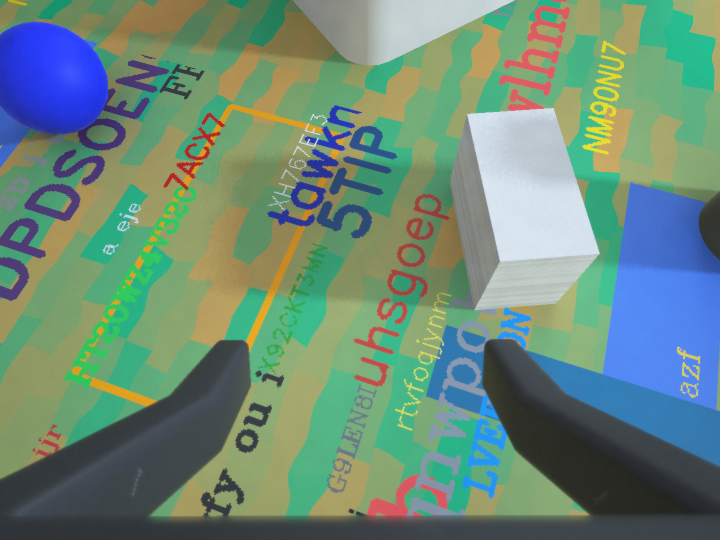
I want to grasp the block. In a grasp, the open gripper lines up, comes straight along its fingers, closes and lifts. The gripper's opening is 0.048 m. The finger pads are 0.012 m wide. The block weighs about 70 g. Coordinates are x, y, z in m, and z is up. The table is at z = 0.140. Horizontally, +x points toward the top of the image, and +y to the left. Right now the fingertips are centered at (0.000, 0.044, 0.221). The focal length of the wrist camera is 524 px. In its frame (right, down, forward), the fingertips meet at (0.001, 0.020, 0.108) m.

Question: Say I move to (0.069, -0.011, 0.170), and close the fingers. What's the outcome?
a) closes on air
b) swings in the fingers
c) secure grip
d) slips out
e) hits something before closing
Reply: c

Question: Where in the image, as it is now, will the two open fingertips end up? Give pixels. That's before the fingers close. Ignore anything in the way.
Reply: (454, 214) and (591, 213)

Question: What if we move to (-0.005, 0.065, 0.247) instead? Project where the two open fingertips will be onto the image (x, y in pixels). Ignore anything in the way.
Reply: (79, 355) and (385, 354)

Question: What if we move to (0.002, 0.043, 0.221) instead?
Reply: (253, 359) and (485, 358)

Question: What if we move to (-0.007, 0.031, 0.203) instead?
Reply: (318, 420) and (525, 420)

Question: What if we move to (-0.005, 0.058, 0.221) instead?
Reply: (176, 393) and (414, 392)
